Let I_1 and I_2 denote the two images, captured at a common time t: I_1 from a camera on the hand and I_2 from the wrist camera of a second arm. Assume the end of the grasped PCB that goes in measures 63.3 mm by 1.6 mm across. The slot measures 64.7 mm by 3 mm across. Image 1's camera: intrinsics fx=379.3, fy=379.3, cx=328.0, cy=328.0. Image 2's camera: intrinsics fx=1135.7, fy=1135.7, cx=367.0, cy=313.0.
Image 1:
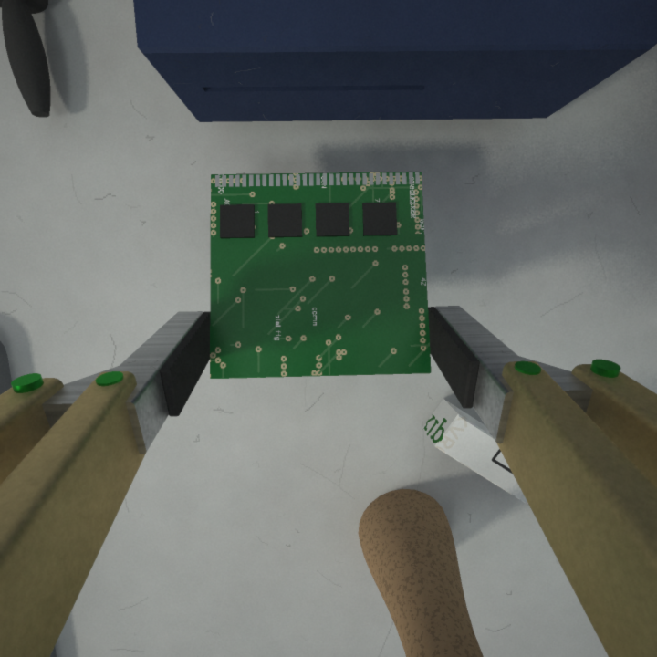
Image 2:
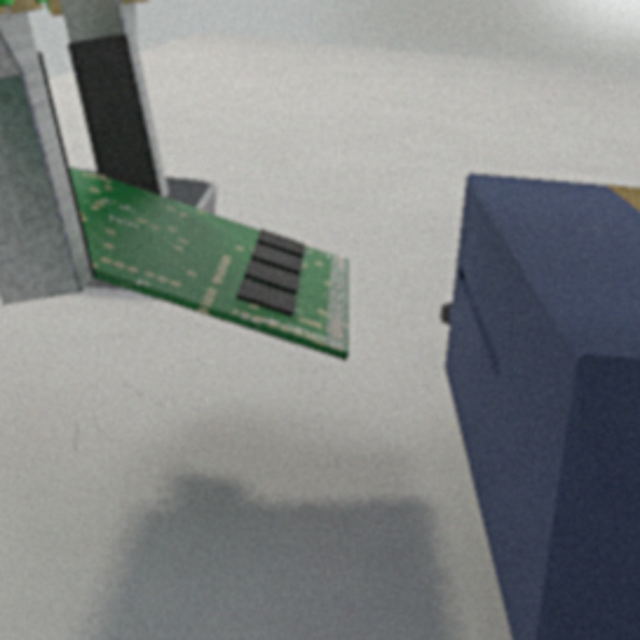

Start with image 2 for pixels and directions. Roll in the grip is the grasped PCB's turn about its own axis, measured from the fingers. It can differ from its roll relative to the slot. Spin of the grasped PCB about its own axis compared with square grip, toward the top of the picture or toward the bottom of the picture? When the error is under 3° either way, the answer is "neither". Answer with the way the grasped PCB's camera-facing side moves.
neither

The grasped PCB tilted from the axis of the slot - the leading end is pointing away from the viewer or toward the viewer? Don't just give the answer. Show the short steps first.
If it were straight, the grasped PCB would be seen about 89° from end-on
It's seen about 85° from end-on
Its back end leans 89 - 85 = 4° toward the viewer, so its leading end points away from the viewer
Answer: Away

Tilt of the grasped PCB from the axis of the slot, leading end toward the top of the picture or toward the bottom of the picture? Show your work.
Leading end at (348, 303)
50 mm back along its center line: (86, 216)
If it were straight, that would be at (76, 281)
The difference has a component of 65.3 px toward the top of the picture
At about 5.51 px/mm, that's 65.3 / 5.51 = 11.9 mm
Its back end leans asin(11.9 / 50) = 14° that way, so its leading end points toward the bottom of the picture
Answer: Down

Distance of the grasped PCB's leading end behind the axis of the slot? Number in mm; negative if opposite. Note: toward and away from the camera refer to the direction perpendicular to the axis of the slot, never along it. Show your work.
Image 2: leading end at (348, 303), slot at (476, 313)
Image 1: leading end at (316, 173), slot at (315, 88)
Let g be the gap along the axis, d the offset away from image 2's camera, and s the offset downward in image 2
s ≈ 0.0 mm
In image 2 it looks 23.6 mm out along the axis: 0.99 g + 0.13 d = 23.6
In image 1 it looks -0.1 mm across the axis (right is positive): -0.96 d + 0.27 s = -0.1
Solving: g = 23.8 mm, d = 0.1 mm
Answer: 0.1

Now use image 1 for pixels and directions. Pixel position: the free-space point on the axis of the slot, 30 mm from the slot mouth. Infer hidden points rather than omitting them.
(317, 195)

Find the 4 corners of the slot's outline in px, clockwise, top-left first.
(202, 87), (426, 85), (423, 89), (205, 91)

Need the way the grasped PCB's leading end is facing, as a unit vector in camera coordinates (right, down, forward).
[-0.02, -1.00, 0.09]

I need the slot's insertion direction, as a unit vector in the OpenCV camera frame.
[-0.02, -0.99, -0.16]

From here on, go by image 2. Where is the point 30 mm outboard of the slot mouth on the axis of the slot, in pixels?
(314, 300)

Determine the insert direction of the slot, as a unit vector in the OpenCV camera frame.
[1.00, 0.08, 0.04]

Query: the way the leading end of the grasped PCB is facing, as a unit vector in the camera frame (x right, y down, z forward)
[0.94, 0.31, 0.10]

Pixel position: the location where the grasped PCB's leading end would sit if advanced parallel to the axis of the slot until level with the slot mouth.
(476, 313)

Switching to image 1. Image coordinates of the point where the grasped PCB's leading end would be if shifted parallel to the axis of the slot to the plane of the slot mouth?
(314, 88)
